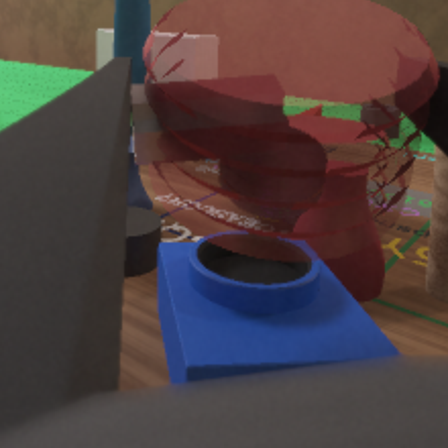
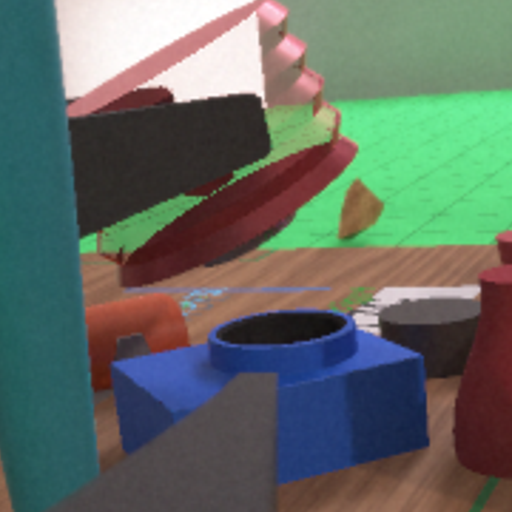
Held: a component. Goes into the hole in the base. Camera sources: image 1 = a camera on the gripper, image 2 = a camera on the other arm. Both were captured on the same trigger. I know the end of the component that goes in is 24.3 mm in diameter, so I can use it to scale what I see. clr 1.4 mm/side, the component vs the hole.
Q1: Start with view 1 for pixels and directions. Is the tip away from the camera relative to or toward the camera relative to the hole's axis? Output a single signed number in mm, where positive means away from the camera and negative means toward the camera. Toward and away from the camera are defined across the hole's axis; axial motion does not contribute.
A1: -5.2
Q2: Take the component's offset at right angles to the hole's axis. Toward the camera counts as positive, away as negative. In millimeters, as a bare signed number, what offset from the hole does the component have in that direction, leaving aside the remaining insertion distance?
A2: 5.2
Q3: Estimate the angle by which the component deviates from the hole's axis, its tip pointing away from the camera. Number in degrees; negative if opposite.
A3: 23
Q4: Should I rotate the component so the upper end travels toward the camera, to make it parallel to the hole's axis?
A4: No
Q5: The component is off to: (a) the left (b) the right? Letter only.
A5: b
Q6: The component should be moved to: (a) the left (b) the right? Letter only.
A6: a
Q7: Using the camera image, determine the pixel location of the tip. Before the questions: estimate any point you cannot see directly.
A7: [269, 183]
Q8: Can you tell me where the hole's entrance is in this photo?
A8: [253, 256]
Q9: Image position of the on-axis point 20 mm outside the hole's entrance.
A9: [256, 180]
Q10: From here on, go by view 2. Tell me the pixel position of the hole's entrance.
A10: [281, 327]
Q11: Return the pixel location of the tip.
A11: [249, 237]
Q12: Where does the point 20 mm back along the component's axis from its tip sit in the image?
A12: [201, 153]
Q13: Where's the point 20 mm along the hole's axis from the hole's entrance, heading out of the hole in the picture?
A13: [272, 237]
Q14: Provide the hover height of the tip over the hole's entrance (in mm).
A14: 21.2 mm
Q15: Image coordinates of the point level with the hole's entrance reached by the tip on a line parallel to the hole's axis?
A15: [259, 334]
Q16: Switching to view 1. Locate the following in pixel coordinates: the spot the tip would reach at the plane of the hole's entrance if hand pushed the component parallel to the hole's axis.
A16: [266, 266]
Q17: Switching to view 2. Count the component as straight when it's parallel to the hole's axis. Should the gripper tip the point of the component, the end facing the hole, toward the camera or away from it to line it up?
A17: Toward the camera
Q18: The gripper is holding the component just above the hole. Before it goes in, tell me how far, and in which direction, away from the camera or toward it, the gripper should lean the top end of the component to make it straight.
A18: 5 degrees, away from the camera
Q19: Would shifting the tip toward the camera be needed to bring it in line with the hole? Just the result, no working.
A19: No
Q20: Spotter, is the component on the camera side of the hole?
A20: Yes
